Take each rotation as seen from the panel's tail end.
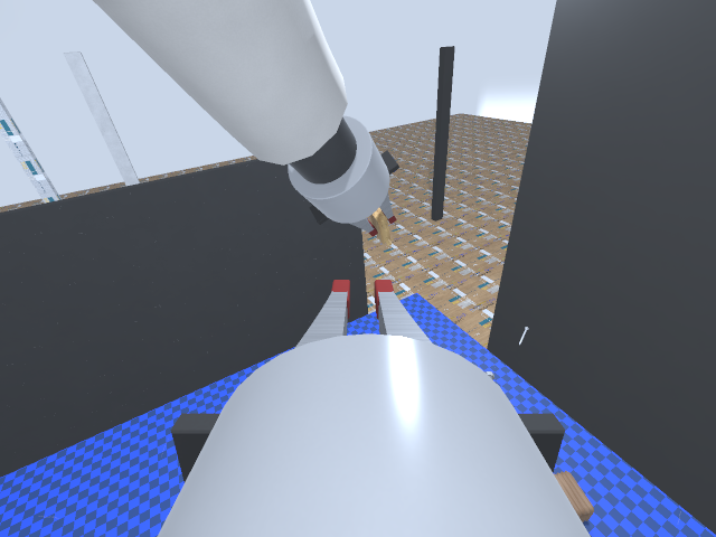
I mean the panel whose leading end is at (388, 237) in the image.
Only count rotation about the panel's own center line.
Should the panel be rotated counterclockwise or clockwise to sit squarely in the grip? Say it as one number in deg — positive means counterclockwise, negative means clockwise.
-15.9

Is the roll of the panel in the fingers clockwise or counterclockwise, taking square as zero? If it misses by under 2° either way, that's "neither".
Counterclockwise

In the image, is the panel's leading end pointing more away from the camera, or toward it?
Toward
